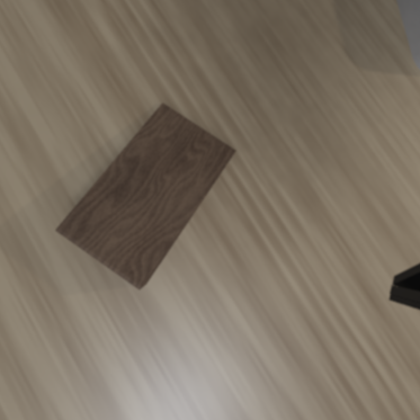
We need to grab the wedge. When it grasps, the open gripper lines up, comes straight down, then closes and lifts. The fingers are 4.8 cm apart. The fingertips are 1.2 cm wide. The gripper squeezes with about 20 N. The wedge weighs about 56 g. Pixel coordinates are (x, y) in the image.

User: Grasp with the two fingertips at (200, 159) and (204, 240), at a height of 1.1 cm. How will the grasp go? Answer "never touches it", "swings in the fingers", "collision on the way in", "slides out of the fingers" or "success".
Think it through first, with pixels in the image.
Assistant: Way in: clear.
The fingers overlap it by 0.4 cm from their tips.
They meet a corner or a slope.
That's too steep for friction to hold.
Answer: slides out of the fingers
